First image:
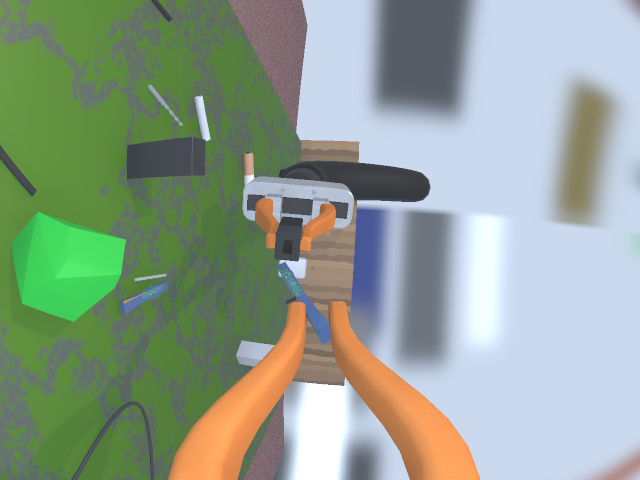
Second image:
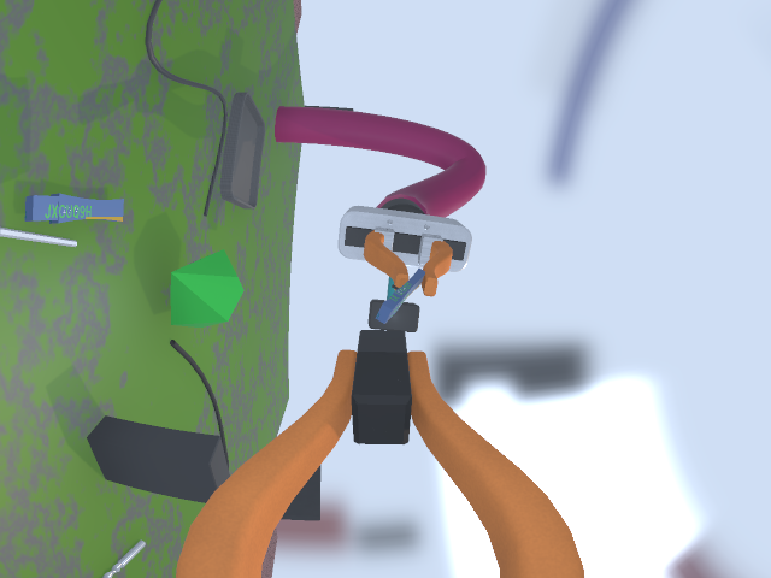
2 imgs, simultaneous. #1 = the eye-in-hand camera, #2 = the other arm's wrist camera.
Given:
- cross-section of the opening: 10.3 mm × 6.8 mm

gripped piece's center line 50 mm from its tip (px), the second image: (412, 284)
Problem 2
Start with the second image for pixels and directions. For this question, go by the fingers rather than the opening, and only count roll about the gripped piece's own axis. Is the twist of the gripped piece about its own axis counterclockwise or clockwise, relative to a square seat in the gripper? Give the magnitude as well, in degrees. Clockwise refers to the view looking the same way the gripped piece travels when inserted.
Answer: counterclockwise, 18 degrees
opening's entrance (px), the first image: (287, 247)
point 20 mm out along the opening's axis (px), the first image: (284, 259)
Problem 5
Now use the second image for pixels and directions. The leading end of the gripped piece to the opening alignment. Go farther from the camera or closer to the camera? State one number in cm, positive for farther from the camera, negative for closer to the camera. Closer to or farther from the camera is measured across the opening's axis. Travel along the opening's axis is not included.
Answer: 0.2
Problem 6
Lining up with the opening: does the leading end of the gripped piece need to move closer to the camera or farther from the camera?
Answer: farther
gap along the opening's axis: 3.0 cm
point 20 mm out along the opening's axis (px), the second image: (382, 328)
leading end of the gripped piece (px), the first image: (283, 269)
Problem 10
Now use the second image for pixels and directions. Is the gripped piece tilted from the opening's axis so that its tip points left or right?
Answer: left
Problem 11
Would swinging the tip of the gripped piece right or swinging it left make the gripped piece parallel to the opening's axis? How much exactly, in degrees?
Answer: right, 20 degrees
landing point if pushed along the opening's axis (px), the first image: (287, 250)
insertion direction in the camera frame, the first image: [-0.04, -0.34, 0.94]
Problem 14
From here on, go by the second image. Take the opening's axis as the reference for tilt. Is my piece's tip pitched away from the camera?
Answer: No.
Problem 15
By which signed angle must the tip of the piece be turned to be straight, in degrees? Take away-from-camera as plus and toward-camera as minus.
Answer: +3°
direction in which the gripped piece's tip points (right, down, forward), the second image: [-0.33, 0.29, -0.90]
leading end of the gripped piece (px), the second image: (383, 314)
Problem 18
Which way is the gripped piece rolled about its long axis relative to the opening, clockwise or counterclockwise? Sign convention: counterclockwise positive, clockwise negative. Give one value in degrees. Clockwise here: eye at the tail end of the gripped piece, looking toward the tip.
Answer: 24
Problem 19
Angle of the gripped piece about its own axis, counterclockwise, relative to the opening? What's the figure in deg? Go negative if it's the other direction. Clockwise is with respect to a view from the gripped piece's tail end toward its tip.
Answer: 24
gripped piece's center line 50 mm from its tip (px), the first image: (312, 314)
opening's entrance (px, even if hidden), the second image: (382, 352)
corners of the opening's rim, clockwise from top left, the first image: (282, 239), (292, 240), (291, 254), (282, 253)
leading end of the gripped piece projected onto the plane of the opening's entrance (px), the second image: (383, 348)
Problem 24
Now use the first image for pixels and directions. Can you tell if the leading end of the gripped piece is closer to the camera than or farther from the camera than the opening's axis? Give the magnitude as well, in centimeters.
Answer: farther, 0.2 cm
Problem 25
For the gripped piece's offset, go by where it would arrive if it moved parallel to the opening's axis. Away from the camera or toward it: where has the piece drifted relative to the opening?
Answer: Away from it
